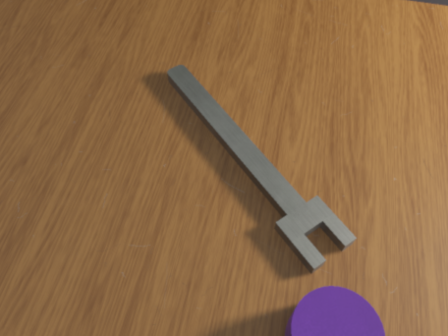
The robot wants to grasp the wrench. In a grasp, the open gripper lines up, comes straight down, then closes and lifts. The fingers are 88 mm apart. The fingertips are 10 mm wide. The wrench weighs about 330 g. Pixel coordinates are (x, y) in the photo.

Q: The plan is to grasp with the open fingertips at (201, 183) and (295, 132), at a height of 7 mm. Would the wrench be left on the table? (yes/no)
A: no
